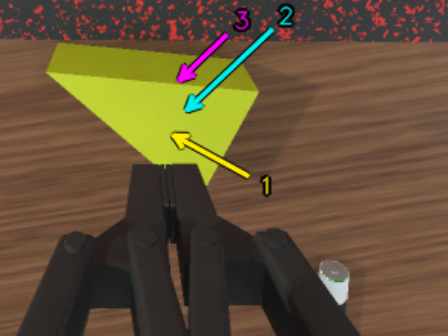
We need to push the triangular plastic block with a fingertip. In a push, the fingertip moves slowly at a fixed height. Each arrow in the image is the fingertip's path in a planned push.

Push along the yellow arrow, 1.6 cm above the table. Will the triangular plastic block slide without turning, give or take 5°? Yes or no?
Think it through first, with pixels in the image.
The push goes from (247, 175) to (174, 135).
In the image, it goes mostly left.
The center of mass is at (165, 104). Projected to the push's height, it's at (165, 99).
The push's line passes below the center of mass.
Pushing left, below the center of mass, turns it clockwise.
Answer: No
